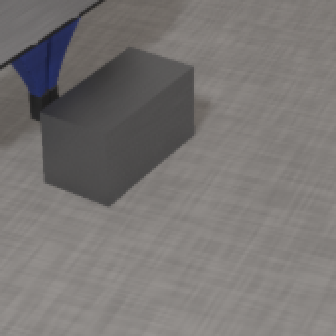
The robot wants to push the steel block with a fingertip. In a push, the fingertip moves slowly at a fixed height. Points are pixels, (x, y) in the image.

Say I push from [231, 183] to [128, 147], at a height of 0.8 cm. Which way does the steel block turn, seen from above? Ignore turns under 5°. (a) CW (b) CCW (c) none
c
